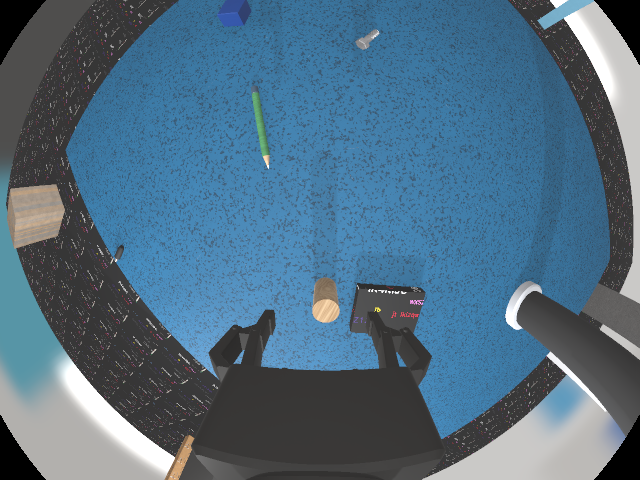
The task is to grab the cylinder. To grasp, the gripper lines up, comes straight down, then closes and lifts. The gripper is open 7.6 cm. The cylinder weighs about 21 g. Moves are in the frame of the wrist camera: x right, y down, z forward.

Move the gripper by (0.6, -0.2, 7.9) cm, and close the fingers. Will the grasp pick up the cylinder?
Yes.
